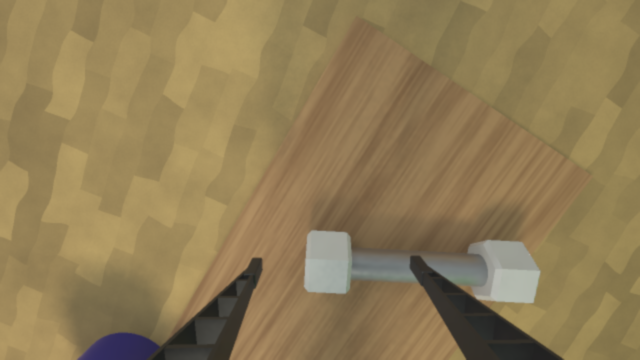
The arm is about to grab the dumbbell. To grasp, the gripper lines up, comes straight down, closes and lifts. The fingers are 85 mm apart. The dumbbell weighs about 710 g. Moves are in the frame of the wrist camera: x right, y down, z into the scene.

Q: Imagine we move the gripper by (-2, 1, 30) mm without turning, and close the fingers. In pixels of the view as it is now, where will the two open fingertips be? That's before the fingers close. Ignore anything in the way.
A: (268, 252) and (392, 251)

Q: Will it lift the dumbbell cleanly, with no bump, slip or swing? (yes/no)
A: no

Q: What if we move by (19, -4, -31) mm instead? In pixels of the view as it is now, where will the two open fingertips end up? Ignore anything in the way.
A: (290, 273) and (470, 271)

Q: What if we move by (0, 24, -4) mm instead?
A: (261, 309) and (411, 306)

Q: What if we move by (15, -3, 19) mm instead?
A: (291, 250) and (423, 249)

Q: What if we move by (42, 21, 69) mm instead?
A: (330, 265) and (434, 264)
